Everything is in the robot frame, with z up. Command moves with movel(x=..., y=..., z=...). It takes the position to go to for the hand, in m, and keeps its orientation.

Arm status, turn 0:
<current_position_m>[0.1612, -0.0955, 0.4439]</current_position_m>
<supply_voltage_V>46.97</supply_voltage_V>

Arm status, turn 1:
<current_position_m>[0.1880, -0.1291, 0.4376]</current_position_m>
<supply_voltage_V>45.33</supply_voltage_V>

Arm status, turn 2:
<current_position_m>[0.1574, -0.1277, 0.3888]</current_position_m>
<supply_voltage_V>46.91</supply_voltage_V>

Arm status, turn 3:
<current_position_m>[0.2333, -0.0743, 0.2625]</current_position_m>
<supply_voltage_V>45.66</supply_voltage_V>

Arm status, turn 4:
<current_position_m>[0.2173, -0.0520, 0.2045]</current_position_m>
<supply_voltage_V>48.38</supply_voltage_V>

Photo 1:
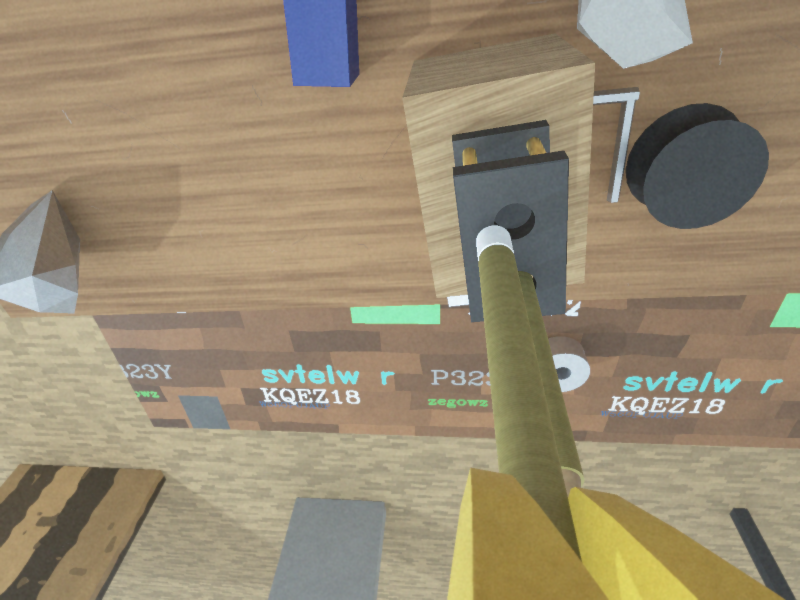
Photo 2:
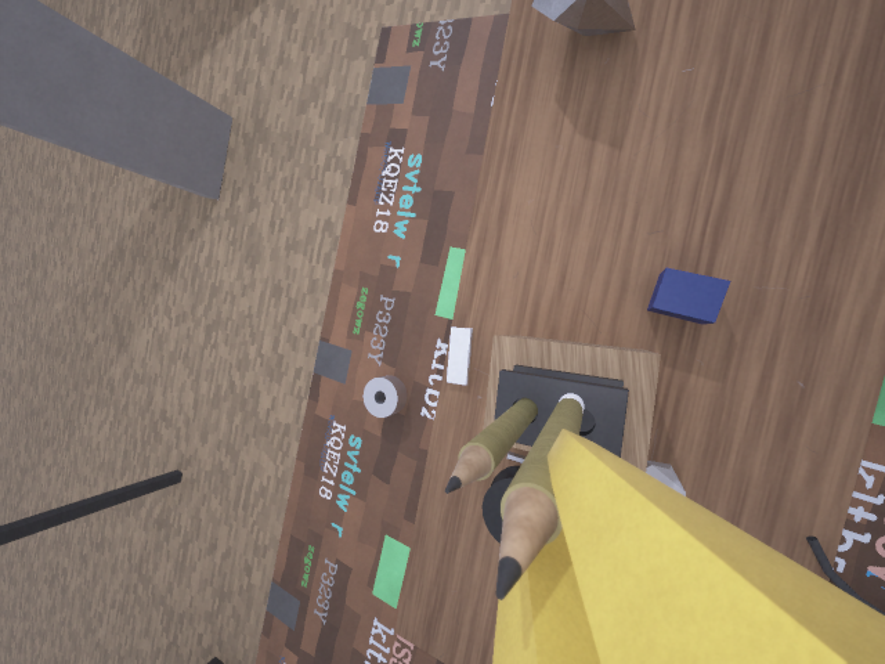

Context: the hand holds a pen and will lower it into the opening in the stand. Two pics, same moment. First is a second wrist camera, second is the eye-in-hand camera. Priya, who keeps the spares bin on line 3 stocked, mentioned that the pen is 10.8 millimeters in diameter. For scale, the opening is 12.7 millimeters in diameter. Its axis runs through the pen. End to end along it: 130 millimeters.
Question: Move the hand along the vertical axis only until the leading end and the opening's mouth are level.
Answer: movel(x=0.2173, y=-0.0520, z=0.2030)
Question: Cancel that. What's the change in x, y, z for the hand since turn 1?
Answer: [0.0293, 0.0771, -0.2331]
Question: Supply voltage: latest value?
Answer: 48.38 V
